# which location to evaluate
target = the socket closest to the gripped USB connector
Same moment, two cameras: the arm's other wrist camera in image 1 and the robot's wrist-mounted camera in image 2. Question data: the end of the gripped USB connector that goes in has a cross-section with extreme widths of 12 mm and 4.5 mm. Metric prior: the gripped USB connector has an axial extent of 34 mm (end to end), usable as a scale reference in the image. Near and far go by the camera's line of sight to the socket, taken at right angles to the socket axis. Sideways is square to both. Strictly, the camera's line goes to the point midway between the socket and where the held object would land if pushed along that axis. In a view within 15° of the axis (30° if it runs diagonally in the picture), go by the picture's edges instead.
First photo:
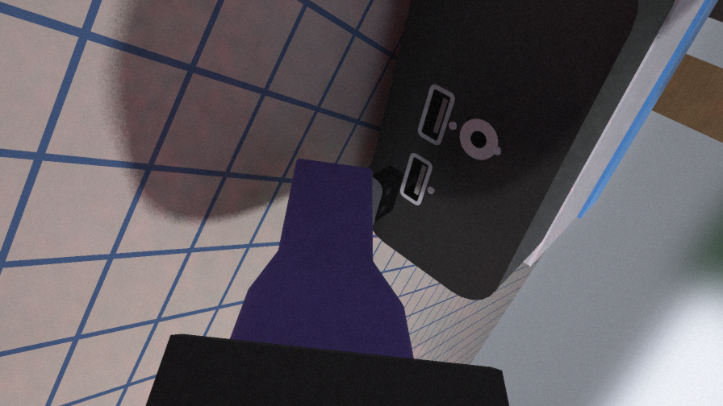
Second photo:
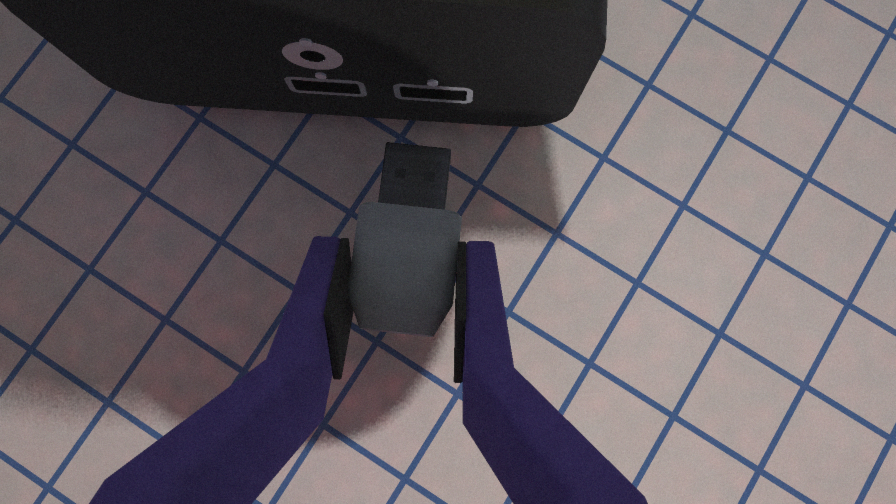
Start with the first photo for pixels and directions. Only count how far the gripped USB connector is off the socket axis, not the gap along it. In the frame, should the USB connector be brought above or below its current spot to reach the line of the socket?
Below

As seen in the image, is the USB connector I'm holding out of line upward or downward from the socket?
upward

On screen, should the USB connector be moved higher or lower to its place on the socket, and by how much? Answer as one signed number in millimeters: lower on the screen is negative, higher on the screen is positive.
-1.4 mm

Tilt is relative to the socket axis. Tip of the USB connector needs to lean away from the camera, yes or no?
No

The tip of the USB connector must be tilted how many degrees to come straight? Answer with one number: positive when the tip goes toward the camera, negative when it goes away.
+3°

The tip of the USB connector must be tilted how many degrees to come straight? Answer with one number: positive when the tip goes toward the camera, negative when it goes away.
+3°

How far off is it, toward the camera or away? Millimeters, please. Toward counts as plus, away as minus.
+1.4 mm

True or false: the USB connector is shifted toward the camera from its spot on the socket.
True

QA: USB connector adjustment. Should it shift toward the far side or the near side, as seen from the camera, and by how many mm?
Far side, 1.4 mm
